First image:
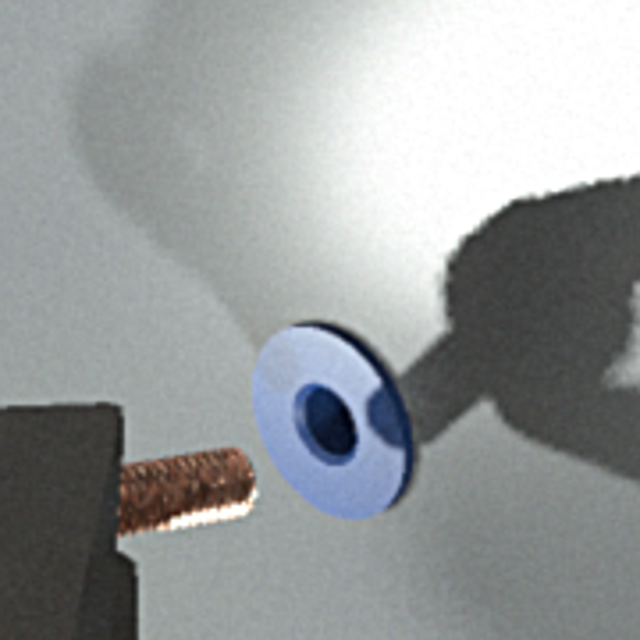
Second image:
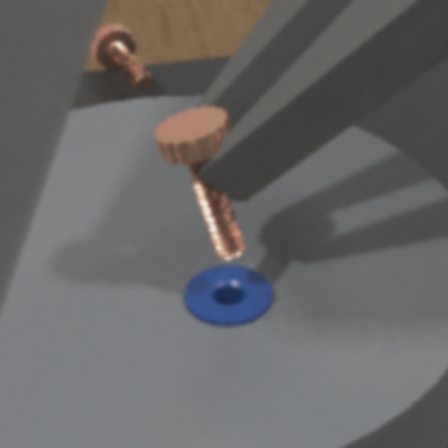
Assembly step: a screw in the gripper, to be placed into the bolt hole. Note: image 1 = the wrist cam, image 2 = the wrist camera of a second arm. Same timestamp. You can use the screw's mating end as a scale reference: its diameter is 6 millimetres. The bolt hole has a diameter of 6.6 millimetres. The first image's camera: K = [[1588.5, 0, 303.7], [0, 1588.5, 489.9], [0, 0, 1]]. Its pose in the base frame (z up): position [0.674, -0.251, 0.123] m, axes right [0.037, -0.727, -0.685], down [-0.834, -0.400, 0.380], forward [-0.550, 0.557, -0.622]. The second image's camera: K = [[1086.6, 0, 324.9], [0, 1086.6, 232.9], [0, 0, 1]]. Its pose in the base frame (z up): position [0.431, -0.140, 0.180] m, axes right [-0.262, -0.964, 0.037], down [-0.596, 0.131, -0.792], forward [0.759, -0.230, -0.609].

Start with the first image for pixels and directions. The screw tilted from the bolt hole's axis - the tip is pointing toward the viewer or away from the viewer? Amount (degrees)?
toward, 3°
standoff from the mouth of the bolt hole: 11.3 mm
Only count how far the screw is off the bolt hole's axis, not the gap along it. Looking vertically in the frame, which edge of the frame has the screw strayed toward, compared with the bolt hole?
The bottom edge
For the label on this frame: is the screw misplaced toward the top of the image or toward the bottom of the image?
Bottom
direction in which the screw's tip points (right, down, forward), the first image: [0.81, -0.15, 0.56]
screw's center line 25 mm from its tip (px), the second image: (196,143)
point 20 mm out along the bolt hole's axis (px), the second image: (226,215)
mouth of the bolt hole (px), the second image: (228,292)
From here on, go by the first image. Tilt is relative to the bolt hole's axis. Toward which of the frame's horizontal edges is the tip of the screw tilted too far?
Toward the bottom edge
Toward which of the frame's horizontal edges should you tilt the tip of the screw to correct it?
Toward the top edge
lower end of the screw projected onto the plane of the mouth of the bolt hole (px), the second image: (231,293)
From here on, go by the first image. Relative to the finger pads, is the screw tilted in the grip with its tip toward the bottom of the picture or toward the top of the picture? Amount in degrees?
down, 10°
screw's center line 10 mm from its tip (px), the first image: (134,498)
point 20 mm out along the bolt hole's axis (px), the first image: (158,512)
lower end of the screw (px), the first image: (238,480)
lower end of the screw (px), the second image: (230,251)
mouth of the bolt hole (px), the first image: (325,425)
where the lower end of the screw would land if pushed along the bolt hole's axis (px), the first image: (329,432)
